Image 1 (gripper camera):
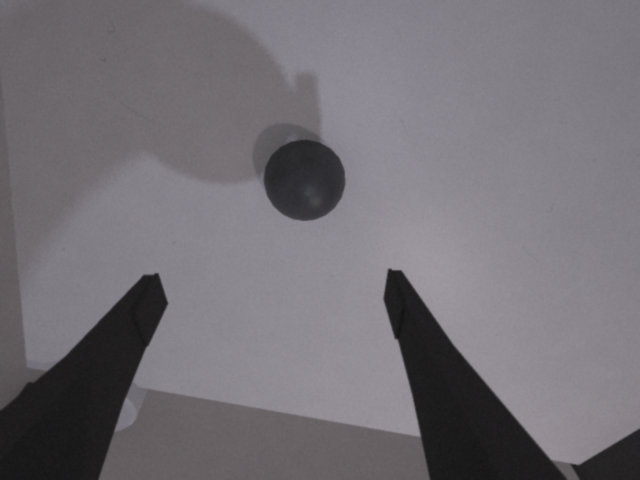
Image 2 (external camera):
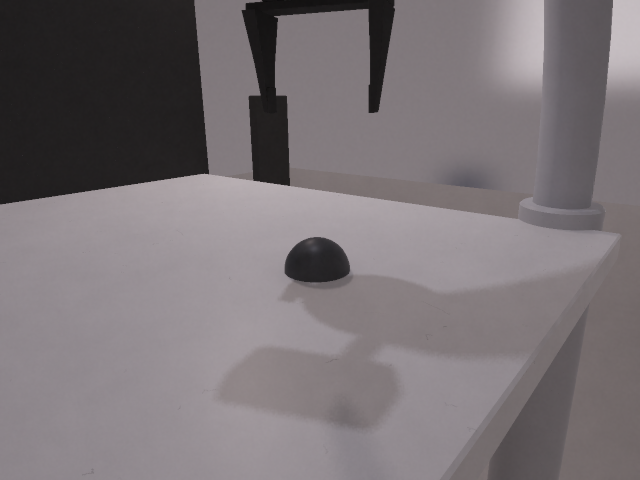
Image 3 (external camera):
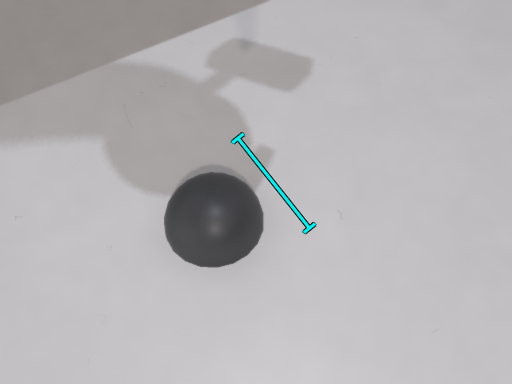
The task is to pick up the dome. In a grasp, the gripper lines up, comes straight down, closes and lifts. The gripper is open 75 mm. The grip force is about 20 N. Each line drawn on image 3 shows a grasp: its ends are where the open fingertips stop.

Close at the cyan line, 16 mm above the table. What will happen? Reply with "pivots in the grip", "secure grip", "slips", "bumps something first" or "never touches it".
never touches it
